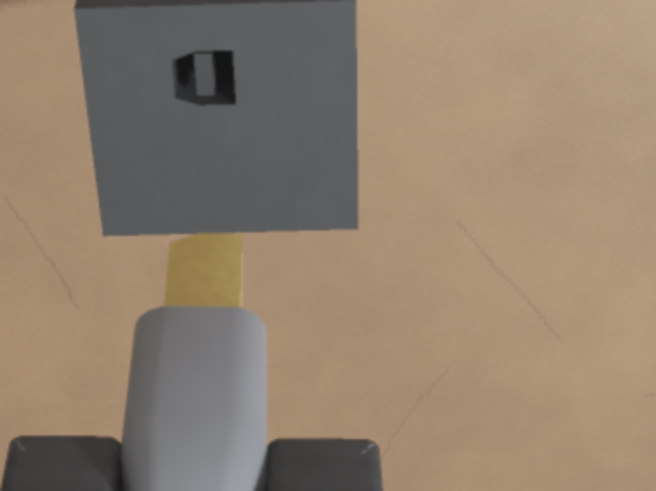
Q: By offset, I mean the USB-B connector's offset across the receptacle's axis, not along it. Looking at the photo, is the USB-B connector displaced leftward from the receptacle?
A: No
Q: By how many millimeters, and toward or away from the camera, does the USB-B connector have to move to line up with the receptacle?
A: 1.7 mm away from the camera.
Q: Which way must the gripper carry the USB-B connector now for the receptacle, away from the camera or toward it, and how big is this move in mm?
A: Away from the camera, 1.7 mm.
